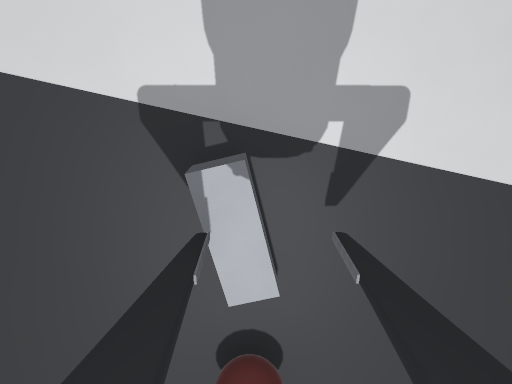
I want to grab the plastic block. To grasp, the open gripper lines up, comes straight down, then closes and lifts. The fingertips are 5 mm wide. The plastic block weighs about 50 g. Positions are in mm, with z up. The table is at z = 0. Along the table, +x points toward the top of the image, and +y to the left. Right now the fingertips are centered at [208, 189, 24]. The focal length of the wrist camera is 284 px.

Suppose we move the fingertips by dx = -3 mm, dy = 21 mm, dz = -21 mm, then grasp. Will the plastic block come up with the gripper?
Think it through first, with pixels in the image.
Open fingertips: [181, 223] and [288, 223]
Their height above the table: 2 mm
Way in: clear.
The fingers overlap it by 17 mm from their tips.
Width at the pads: 33 mm
Once gripped, the pads press on it about 15° from head-on.
Weight: about 50 g
Center of mass: [236, 232], 3 mm horizontally from the middle of where it's gripped
The pads can hold that.
Answer: Yes
